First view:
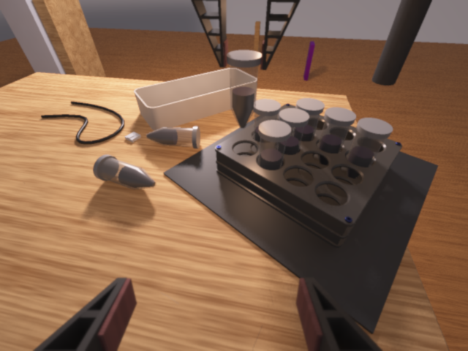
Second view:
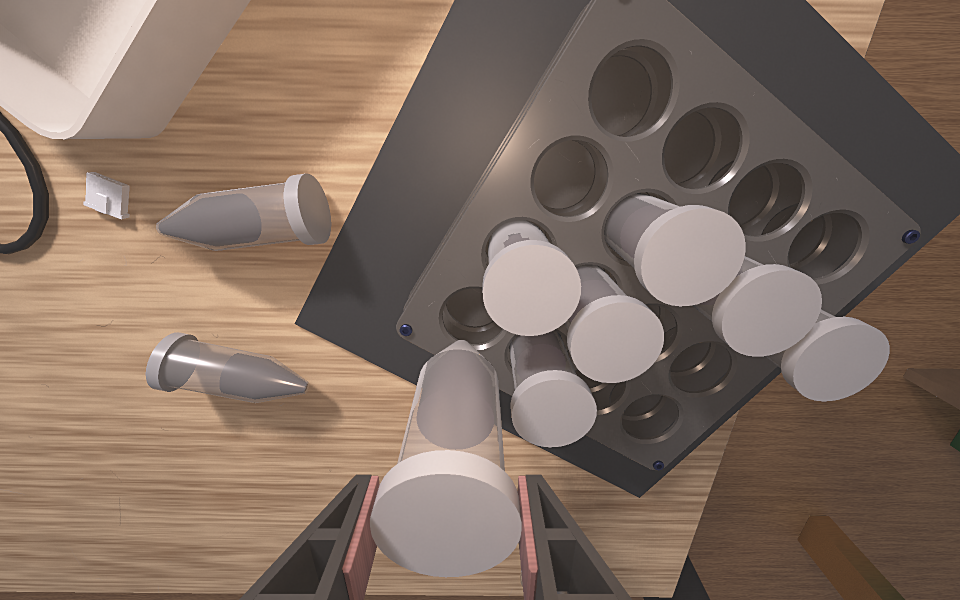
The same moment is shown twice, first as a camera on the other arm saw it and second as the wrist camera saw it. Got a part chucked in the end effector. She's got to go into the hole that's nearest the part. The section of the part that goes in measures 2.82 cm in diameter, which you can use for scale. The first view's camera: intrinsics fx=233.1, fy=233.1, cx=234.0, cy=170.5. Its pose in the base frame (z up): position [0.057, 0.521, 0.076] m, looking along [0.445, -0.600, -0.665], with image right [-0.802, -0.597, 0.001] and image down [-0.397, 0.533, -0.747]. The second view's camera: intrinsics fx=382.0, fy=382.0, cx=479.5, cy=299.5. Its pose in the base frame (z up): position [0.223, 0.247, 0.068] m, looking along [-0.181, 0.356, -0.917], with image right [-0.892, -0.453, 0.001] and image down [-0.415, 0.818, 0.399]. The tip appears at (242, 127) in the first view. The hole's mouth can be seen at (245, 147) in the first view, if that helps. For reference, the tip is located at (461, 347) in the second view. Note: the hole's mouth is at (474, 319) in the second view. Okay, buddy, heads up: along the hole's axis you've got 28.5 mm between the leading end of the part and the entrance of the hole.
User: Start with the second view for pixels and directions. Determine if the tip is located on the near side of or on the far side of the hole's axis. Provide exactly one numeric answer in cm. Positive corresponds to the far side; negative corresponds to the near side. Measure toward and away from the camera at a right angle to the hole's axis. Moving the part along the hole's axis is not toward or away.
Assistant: -0.1

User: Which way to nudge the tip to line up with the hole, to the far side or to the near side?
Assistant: Far side

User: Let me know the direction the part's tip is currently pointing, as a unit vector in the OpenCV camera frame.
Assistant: [0.00, -0.40, 0.92]

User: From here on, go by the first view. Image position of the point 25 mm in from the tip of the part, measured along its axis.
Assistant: (242, 107)

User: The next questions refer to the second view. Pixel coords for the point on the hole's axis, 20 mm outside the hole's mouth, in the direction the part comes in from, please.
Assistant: (473, 340)

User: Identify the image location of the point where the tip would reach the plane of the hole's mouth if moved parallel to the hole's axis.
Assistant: (464, 316)

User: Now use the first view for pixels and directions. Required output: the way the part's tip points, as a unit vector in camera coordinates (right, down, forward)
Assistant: [0.00, 0.75, 0.66]

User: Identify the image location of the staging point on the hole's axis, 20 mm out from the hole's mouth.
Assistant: (246, 134)

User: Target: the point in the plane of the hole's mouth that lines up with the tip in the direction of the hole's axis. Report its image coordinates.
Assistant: (241, 146)

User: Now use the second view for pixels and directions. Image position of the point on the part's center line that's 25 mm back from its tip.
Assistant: (458, 383)

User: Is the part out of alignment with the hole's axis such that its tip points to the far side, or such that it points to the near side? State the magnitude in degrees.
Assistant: 0.1 degrees to the far side

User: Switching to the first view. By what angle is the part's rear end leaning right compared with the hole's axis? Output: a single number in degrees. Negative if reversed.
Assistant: 0.0

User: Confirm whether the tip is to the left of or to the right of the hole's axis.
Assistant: Left

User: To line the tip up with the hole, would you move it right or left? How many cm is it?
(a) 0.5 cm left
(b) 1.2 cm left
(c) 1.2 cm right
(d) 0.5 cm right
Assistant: d

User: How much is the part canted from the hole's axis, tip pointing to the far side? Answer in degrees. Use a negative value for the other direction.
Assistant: -0.1
